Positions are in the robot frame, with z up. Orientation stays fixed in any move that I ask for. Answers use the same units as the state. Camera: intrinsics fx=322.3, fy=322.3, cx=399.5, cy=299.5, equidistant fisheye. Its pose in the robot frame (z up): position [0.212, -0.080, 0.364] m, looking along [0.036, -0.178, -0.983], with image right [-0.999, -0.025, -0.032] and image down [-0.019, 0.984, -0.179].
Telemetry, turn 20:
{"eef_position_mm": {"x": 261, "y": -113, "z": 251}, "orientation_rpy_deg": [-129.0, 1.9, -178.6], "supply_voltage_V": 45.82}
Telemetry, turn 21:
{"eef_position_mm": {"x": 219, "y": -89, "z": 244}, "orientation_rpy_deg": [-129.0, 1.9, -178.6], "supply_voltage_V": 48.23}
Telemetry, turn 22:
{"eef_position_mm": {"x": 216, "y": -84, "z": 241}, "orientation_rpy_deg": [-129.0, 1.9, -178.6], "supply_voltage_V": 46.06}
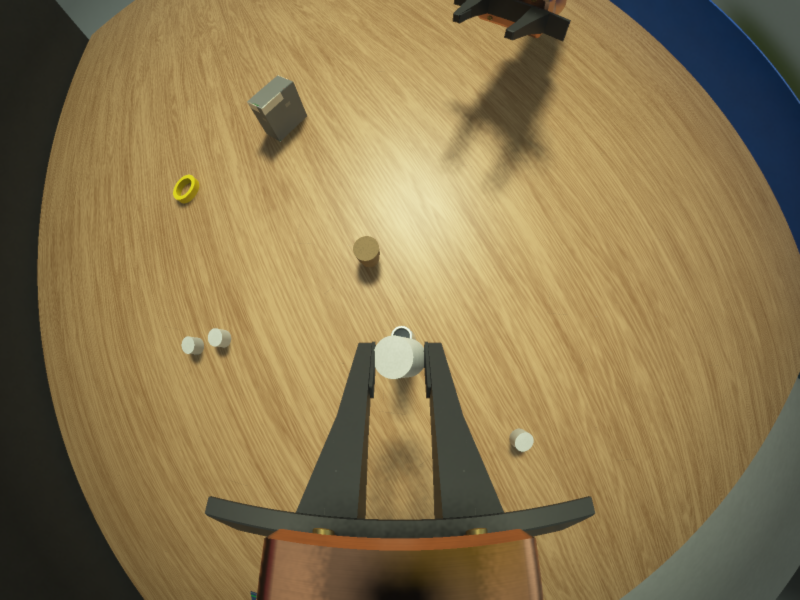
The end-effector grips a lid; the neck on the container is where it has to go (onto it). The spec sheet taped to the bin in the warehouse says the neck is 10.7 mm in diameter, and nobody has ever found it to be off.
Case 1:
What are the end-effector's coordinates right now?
{"x": 216, "y": -84, "z": 241}

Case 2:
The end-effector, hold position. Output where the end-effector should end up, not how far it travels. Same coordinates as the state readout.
{"x": 216, "y": -84, "z": 241}

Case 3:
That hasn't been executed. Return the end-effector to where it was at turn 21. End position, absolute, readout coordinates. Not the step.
{"x": 219, "y": -89, "z": 244}

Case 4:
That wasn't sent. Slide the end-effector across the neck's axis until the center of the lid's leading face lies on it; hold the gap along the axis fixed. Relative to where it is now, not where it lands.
{"x": 4, "y": -11, "z": 0}
